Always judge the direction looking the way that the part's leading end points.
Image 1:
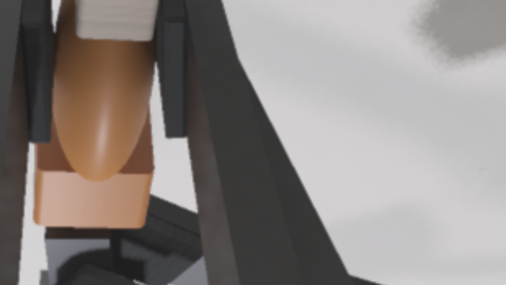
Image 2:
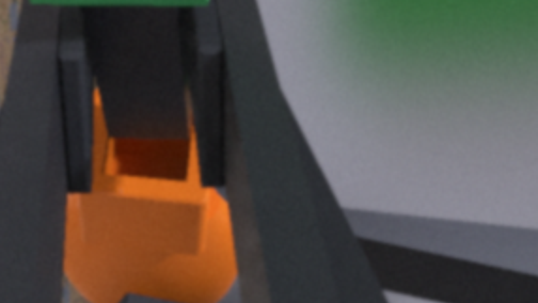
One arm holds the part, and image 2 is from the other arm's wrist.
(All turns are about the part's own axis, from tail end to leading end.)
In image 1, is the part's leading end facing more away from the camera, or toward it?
away
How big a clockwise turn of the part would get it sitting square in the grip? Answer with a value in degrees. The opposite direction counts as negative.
0
